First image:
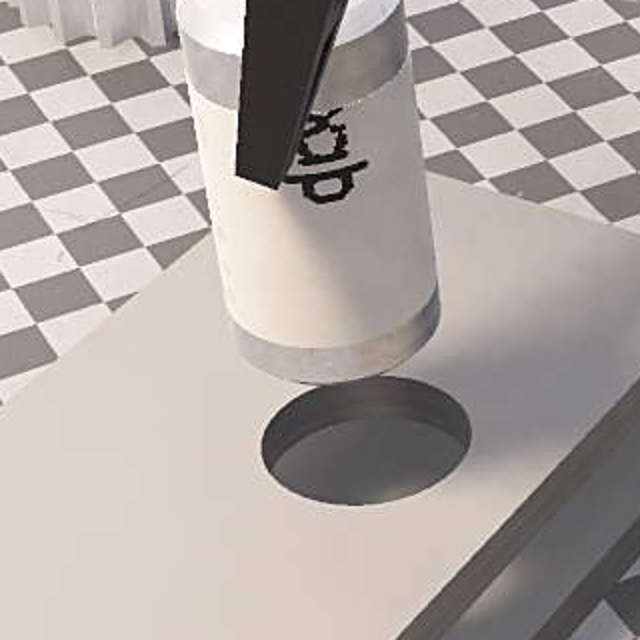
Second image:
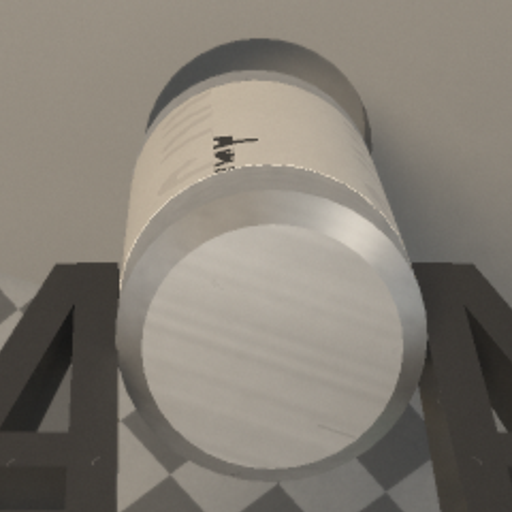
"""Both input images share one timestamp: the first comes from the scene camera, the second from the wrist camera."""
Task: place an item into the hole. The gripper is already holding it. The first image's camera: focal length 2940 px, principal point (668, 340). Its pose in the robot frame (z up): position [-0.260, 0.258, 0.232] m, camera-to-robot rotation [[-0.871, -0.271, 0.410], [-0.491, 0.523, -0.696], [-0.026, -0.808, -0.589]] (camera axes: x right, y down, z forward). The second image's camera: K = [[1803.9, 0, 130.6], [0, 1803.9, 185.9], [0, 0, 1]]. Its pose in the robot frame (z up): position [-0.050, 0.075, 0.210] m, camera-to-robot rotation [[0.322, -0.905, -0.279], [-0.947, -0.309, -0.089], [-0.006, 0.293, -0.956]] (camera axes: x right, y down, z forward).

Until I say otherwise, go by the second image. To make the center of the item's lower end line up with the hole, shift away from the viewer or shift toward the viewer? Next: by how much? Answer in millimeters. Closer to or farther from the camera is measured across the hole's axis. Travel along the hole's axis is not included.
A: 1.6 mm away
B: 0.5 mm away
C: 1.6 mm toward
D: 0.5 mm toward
A

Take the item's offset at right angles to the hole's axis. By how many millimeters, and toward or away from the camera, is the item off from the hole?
1.6 mm toward the camera.

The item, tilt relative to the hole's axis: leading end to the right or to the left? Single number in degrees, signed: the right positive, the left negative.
1

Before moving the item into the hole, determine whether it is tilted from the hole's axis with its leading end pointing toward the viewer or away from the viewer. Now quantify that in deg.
Away, 1°

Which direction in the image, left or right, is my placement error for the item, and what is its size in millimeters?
Left, 1.3 mm

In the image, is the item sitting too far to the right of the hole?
No
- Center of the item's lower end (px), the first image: (338, 332)
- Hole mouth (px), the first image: (366, 438)
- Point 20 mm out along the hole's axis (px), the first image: (350, 295)
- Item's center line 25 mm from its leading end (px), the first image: (310, 144)
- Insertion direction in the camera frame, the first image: [0.03, 0.81, 0.59]
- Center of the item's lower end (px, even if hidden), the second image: (251, 182)
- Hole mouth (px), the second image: (257, 149)
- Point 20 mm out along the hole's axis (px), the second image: (270, 207)
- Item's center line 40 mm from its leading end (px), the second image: (269, 325)
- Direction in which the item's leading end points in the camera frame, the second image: [0.03, -0.27, 0.96]
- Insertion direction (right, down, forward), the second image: [0.01, -0.29, 0.96]
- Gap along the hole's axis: 16.0 mm
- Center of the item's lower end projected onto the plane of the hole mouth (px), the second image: (243, 138)
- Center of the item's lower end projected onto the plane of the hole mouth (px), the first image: (351, 446)
